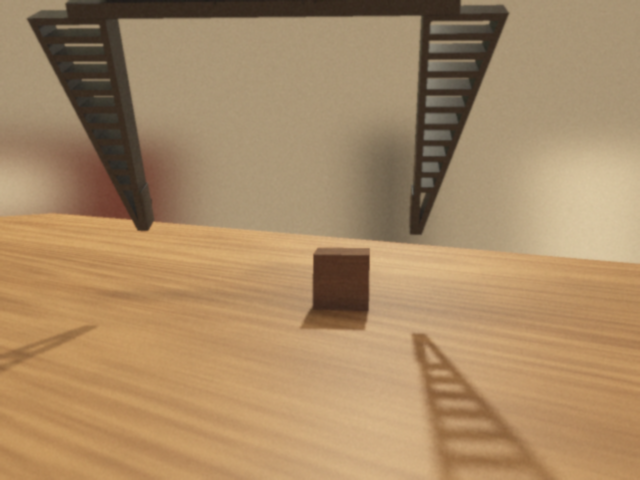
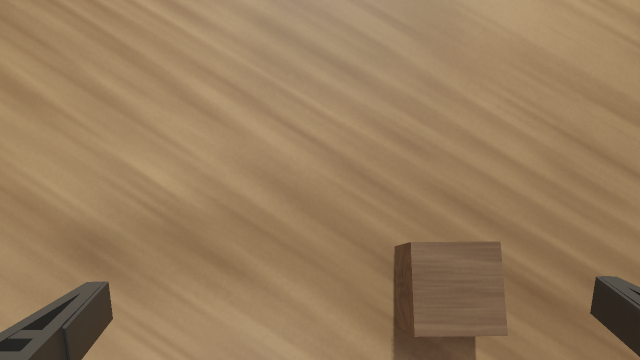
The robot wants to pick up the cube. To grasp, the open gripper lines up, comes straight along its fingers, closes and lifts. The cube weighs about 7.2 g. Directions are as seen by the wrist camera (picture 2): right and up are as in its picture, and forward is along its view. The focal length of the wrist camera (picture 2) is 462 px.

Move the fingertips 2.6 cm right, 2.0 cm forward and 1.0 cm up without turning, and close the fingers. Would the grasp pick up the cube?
Yes.

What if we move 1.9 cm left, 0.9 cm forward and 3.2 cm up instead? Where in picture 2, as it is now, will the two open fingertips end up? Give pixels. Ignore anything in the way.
[51, 157] and [495, 155]

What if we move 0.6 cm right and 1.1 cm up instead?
[139, 251] and [619, 246]

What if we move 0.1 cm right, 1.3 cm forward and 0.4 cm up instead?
[138, 269] and [564, 265]
